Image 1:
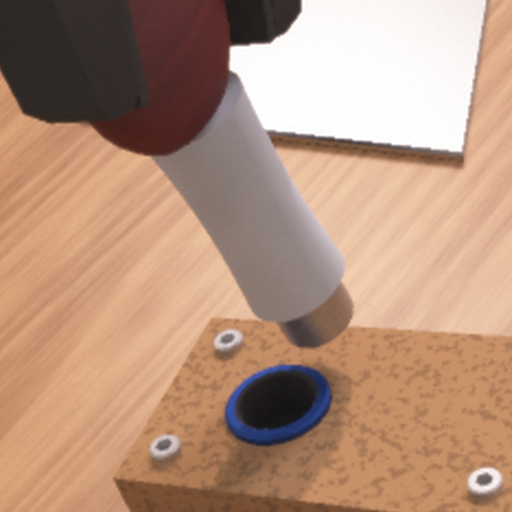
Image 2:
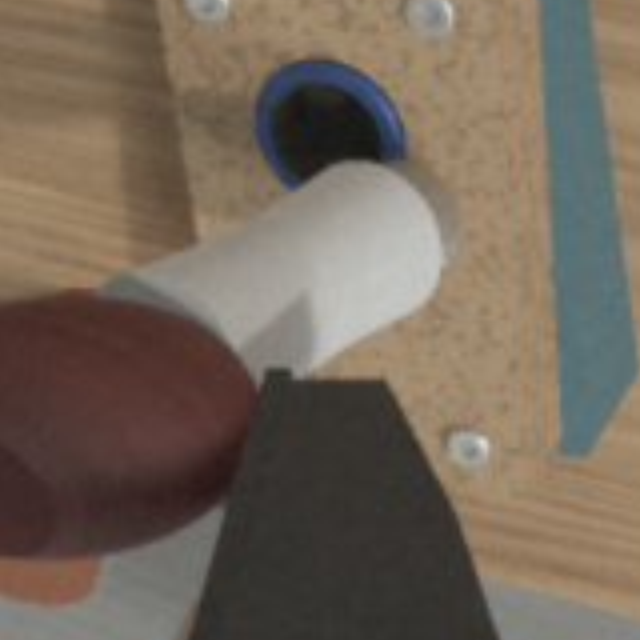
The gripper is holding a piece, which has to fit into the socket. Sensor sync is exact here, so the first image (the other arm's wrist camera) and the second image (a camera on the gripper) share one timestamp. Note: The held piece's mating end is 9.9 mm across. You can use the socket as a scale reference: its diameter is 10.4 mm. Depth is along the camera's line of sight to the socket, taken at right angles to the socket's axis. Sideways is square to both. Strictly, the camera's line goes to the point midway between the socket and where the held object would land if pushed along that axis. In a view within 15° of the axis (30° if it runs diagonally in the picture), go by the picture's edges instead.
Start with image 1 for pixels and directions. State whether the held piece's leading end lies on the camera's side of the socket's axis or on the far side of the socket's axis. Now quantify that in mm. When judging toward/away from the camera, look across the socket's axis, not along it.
Far side, 5.9 mm

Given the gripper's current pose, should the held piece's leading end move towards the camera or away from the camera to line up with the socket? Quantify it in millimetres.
Towards, 5.9 mm

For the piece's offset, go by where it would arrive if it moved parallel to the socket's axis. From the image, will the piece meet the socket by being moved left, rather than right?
Yes

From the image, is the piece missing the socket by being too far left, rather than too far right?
No

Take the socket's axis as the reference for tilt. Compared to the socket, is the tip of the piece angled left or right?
Right.

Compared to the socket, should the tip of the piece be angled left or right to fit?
Left.

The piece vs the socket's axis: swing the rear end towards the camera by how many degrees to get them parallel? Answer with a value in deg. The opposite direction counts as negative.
-1

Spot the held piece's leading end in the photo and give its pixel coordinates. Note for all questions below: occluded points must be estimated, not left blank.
(320, 320)

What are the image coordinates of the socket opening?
(276, 399)

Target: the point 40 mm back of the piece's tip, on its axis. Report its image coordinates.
(167, 73)

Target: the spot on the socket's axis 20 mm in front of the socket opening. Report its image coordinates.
(231, 277)

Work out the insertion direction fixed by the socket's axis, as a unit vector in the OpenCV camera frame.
[0.24, 0.65, 0.72]

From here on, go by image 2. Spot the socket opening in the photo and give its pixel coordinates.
(325, 139)

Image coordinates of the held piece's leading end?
(411, 215)

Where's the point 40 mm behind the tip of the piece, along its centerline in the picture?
(112, 394)

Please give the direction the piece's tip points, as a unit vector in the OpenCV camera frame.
[0.43, -0.34, 0.84]

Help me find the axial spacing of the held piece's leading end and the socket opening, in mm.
5.1 mm

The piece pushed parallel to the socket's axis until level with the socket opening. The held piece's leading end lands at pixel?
(433, 189)

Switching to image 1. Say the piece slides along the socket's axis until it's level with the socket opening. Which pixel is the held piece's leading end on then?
(329, 350)
